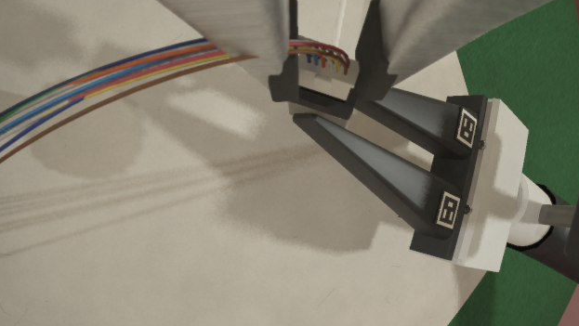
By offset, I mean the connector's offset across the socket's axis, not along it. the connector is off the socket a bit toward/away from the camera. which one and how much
toward, 1.0 mm
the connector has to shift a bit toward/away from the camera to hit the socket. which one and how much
away, 1.0 mm
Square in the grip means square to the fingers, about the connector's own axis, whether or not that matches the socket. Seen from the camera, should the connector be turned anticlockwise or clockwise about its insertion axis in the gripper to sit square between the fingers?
Anticlockwise
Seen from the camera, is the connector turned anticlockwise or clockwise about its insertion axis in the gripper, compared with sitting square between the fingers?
Clockwise
